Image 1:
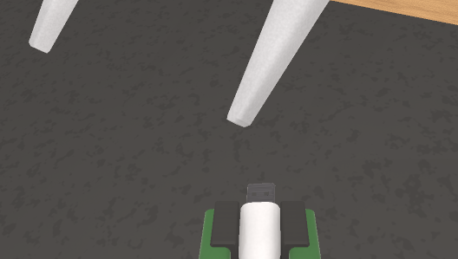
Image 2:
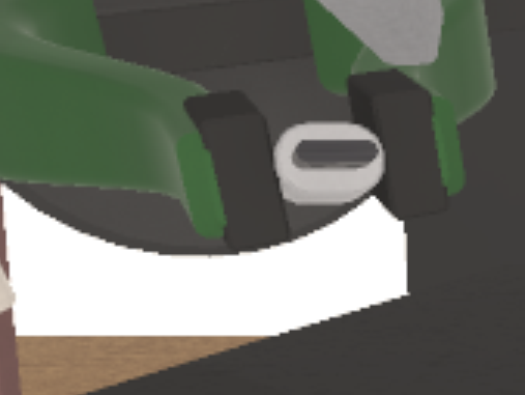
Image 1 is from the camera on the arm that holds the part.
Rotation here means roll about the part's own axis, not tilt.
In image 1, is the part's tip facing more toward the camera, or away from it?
away
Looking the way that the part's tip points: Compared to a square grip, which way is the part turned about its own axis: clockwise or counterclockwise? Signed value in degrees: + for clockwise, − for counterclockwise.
-9.5
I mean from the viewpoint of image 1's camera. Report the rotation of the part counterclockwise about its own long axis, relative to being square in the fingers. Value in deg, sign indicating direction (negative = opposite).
9.5
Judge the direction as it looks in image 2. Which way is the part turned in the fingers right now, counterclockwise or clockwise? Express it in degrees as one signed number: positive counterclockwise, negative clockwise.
-9.5
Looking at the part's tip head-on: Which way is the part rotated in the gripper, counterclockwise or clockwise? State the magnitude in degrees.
clockwise, 9.5°
